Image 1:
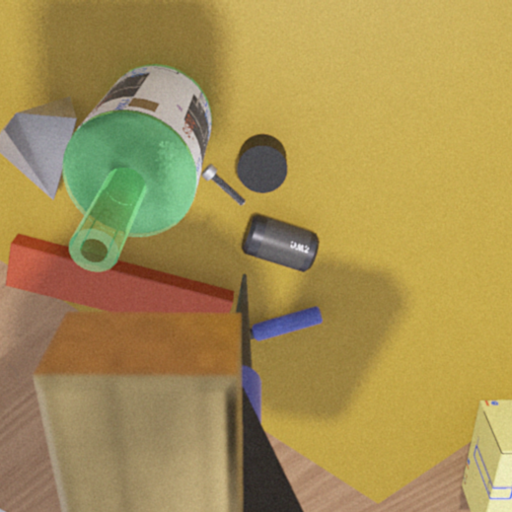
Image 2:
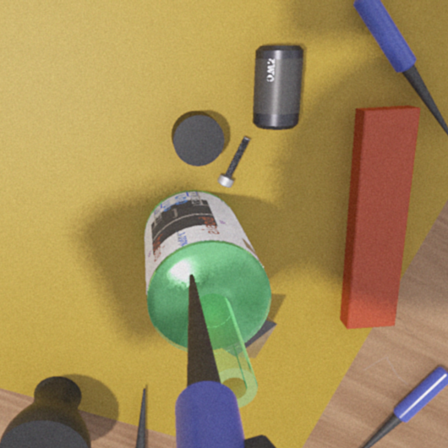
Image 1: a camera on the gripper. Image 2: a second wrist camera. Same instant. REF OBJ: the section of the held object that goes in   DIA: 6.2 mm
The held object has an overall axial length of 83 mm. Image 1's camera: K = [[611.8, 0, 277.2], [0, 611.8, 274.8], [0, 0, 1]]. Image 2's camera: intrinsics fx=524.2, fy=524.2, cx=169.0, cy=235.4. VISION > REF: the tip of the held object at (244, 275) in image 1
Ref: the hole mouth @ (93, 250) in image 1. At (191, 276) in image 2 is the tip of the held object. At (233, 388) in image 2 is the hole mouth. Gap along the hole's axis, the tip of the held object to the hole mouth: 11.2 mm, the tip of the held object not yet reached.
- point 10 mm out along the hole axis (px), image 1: (85, 268)
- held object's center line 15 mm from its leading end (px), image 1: (242, 304)
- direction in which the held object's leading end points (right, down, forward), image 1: [-0.02, -0.48, 0.88]
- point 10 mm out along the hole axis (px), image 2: (239, 412)
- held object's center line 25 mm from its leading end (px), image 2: (198, 333)
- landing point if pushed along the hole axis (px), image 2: (187, 257)
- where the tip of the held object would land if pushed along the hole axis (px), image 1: (245, 255)
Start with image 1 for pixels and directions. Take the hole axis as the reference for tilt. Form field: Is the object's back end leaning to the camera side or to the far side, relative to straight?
The back end leans 3° to the camera side.
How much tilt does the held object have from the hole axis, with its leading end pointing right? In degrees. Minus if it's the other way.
1
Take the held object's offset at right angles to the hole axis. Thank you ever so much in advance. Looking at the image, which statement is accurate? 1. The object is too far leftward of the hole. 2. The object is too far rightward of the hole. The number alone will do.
2
